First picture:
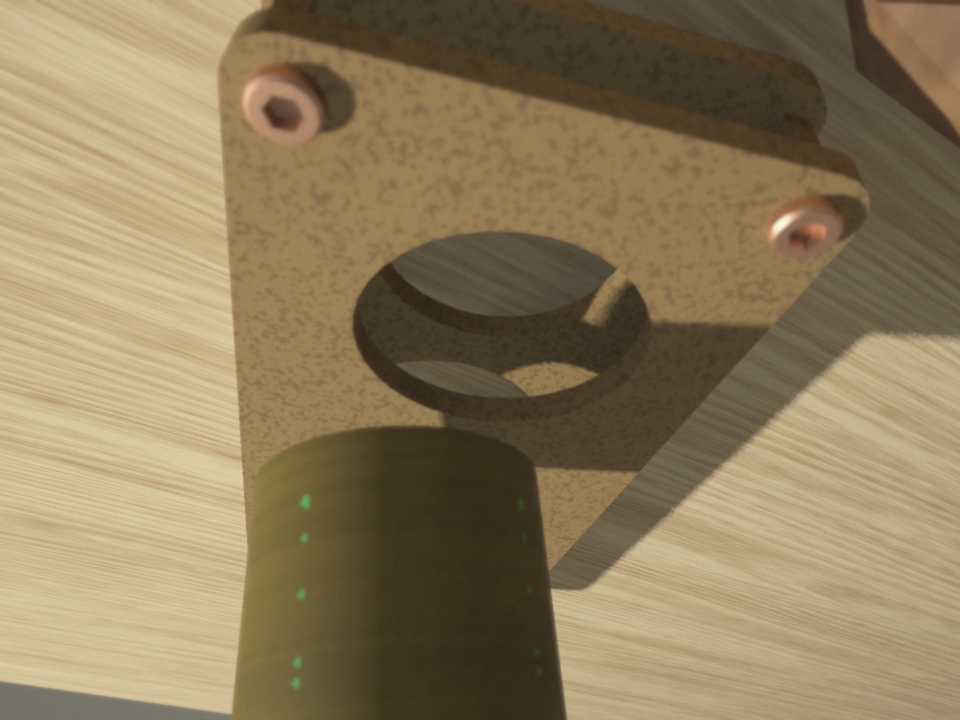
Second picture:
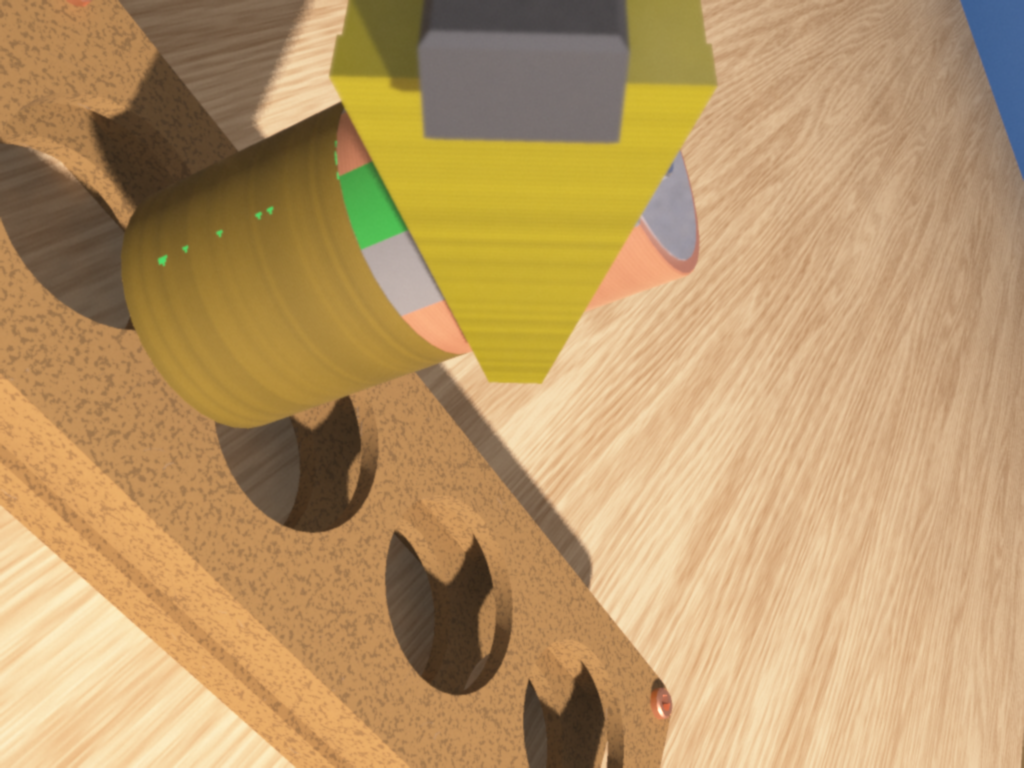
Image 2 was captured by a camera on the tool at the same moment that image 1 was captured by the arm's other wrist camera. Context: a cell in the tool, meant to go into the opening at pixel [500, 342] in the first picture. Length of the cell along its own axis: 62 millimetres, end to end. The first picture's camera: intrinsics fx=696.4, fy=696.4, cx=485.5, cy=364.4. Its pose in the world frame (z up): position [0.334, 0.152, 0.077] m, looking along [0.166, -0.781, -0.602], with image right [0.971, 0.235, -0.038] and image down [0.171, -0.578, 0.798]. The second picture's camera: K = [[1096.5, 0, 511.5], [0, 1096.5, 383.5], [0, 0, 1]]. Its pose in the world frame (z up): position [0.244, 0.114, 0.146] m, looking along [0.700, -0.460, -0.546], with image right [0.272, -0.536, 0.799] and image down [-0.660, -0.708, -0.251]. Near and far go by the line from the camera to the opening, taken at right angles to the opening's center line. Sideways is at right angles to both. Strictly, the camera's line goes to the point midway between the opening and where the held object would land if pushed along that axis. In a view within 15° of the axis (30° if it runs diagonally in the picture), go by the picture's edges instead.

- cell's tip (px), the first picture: (399, 484)
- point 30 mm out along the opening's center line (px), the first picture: (492, 606)
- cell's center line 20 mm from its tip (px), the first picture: (401, 664)
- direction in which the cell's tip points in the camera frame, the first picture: [-0.08, -0.85, 0.52]
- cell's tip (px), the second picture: (217, 308)
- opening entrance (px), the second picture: (113, 210)
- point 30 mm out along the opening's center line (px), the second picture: (262, 127)
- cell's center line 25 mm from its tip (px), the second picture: (371, 243)
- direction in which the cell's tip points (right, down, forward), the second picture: [-0.86, 0.29, 0.41]
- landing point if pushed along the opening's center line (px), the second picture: (161, 332)
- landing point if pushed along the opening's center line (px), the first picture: (409, 403)
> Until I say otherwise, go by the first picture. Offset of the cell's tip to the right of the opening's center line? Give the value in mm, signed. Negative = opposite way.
-10
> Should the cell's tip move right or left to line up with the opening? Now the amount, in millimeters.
right, 10 mm
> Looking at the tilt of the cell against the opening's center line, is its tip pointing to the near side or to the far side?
near side
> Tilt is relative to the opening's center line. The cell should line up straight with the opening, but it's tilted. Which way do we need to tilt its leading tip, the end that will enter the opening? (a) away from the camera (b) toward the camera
a
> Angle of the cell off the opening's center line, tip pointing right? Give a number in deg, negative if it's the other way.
-7
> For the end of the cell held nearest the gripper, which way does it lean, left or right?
right
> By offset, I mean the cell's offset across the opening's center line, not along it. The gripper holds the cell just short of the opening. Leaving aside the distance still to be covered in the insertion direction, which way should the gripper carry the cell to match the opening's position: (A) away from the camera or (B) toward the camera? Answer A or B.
B
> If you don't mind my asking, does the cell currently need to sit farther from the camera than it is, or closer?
closer
